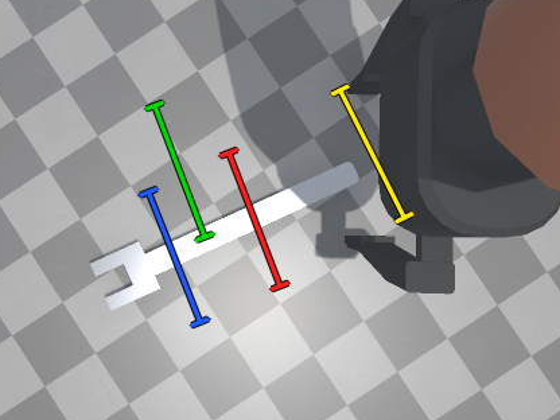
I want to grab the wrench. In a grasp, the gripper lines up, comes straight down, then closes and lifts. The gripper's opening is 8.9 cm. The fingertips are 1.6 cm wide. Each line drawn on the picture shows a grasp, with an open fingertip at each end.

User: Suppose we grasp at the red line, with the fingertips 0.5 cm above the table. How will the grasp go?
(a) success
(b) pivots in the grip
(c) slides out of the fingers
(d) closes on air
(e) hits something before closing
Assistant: a
